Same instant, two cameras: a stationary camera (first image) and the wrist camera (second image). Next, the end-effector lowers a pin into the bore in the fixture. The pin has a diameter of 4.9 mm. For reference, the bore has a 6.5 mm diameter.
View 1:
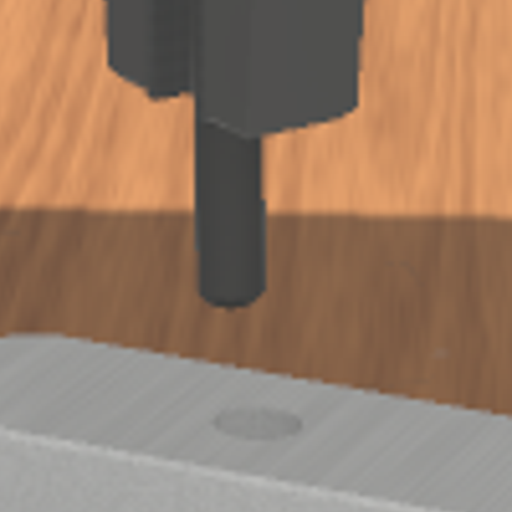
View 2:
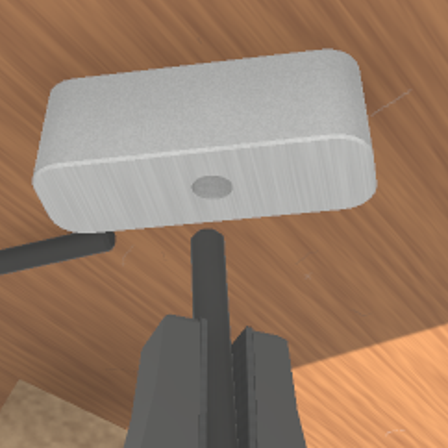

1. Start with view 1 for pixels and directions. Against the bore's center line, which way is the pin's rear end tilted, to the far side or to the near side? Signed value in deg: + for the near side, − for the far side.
-3
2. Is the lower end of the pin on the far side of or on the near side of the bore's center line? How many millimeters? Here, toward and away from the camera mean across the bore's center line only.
4.3 mm to the near side
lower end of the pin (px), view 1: (231, 301)
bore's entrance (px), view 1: (257, 423)
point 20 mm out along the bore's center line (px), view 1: (264, 155)
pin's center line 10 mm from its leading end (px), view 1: (229, 161)
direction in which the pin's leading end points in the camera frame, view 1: [0.01, 0.91, 0.42]
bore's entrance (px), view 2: (212, 187)
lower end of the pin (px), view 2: (207, 234)
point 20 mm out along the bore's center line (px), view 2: (210, 314)
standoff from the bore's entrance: 10.7 mm
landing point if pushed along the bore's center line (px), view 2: (208, 169)
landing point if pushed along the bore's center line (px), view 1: (228, 445)
